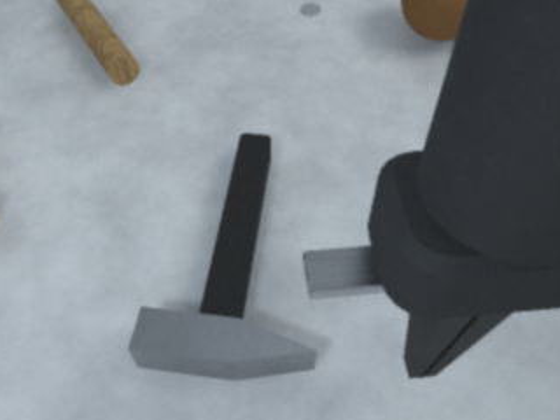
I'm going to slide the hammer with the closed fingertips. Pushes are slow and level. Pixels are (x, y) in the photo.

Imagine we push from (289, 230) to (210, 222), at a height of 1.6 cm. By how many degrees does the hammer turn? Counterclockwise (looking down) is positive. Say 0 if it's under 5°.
24
